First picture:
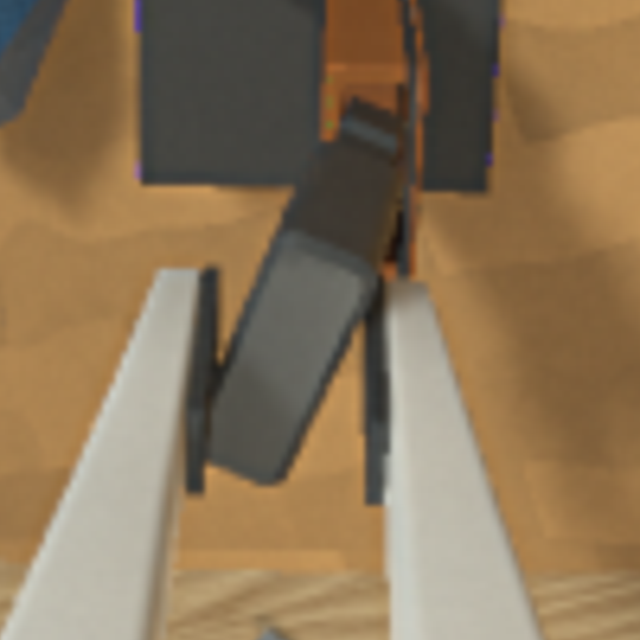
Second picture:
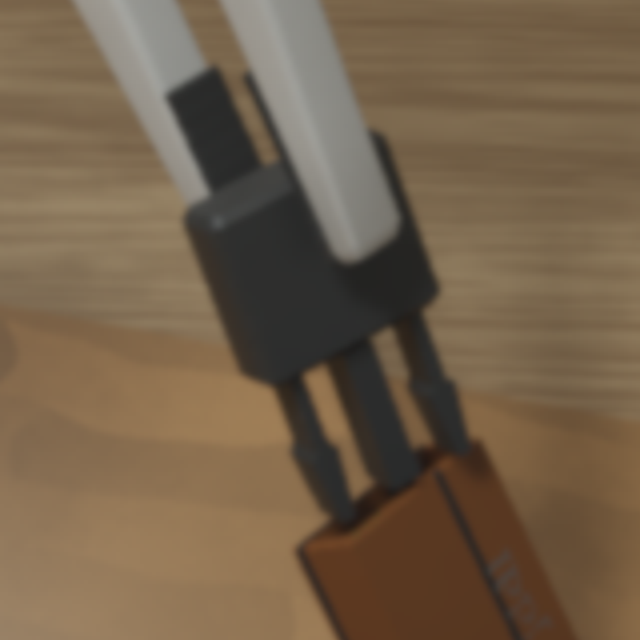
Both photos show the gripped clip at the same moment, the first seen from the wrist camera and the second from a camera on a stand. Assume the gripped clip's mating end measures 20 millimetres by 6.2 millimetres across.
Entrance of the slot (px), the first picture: (371, 176)
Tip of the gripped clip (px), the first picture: (347, 181)
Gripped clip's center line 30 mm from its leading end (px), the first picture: (296, 317)
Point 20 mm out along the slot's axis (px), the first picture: (375, 265)
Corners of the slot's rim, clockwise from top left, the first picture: (340, 81), (409, 83), (400, 266), (334, 265)
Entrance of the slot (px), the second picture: (386, 491)
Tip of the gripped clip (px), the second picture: (396, 479)
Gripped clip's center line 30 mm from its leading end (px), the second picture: (309, 246)
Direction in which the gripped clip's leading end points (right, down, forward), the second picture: [0.32, 0.87, 0.37]
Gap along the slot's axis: 1.3 mm
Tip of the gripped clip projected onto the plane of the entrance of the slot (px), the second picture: (400, 489)
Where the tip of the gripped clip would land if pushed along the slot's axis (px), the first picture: (347, 176)
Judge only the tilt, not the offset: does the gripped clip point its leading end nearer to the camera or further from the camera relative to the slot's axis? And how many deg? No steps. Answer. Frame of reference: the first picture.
Further, 1 degree
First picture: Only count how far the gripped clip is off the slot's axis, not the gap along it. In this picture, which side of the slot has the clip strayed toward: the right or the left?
It has strayed toward the left.
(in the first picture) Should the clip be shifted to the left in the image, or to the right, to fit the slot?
It should be shifted to the right.
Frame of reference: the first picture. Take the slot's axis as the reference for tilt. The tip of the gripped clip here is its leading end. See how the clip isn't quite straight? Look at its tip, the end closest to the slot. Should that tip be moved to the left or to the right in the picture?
Left
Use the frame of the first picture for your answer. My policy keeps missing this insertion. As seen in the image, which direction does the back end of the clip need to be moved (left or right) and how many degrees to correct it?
Right, 9 degrees
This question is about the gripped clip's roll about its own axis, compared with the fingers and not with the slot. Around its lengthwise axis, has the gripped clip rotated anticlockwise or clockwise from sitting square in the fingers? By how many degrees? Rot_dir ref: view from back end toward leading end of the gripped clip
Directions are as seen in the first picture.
Clockwise, 18 degrees
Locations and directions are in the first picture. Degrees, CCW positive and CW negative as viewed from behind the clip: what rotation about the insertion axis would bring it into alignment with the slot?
20°
